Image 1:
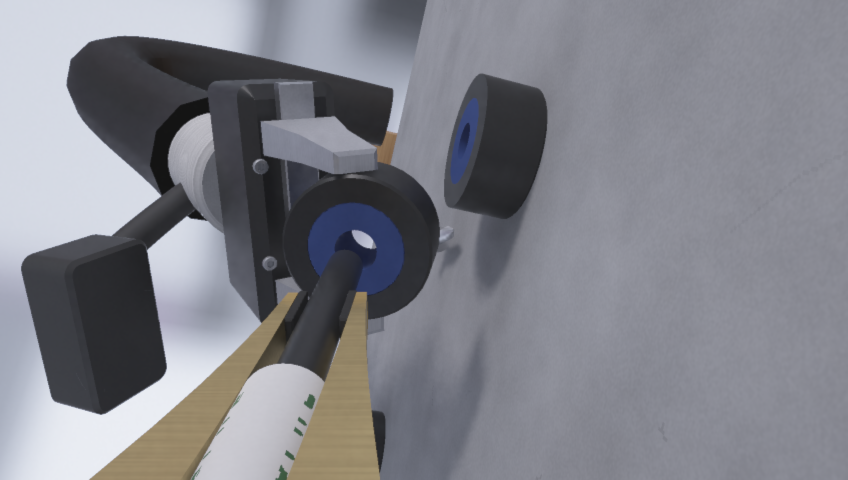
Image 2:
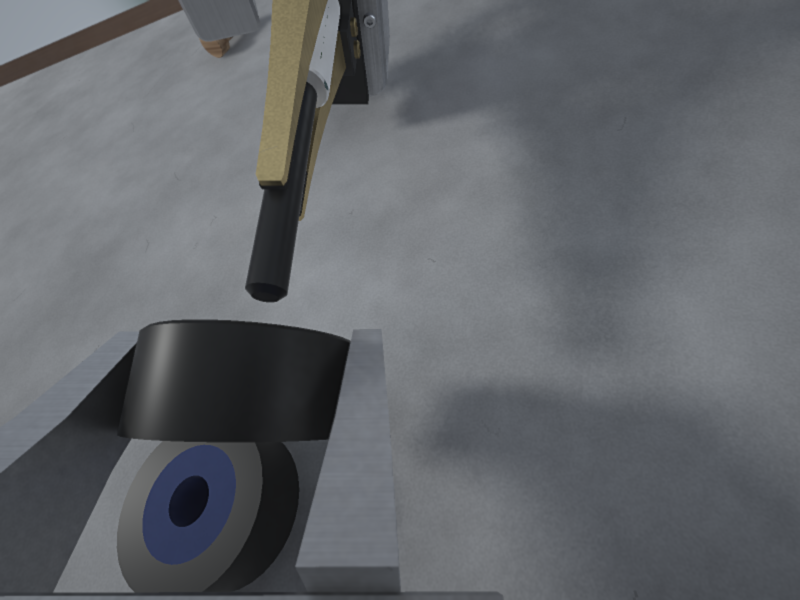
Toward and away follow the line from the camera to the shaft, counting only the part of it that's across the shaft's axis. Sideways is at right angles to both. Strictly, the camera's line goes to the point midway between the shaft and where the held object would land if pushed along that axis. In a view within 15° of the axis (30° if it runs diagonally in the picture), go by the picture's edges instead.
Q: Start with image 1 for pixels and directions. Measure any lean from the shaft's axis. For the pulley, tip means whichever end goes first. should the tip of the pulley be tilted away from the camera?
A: no
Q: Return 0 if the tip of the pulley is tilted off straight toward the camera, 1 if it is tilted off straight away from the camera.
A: 1
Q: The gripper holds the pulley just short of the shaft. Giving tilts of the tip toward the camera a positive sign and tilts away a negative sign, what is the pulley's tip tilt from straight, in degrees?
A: -3°
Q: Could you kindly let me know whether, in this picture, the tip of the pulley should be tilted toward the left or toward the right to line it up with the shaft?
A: The tip should be tilted toward the right.
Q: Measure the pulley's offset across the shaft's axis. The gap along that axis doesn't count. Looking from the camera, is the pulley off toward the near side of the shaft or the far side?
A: Near side
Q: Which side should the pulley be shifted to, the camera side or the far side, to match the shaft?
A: The far side, 0.8 mm.
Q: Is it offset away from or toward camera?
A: Toward
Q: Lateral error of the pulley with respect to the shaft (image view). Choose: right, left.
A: Right
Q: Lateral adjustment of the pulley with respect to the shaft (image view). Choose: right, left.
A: Left
